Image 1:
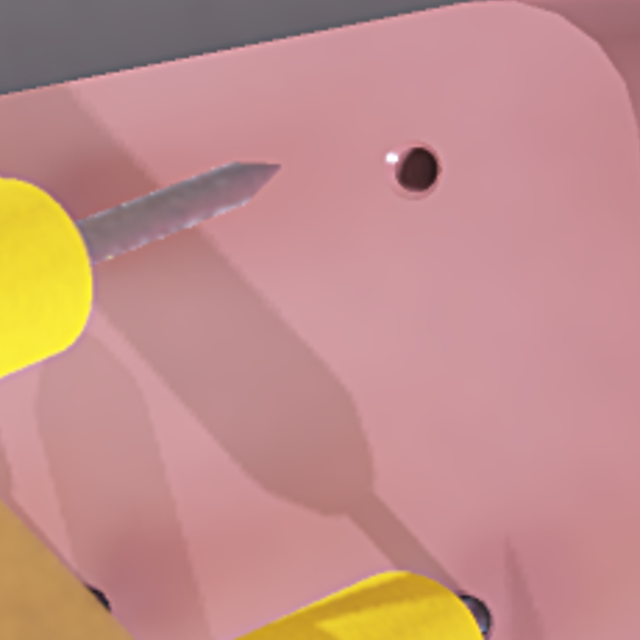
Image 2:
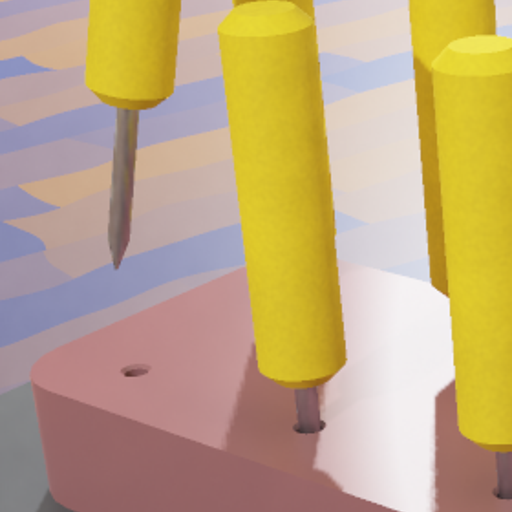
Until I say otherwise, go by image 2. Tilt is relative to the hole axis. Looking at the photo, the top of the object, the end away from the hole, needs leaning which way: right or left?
left

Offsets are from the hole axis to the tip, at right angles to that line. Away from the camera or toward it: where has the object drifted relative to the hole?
Toward it
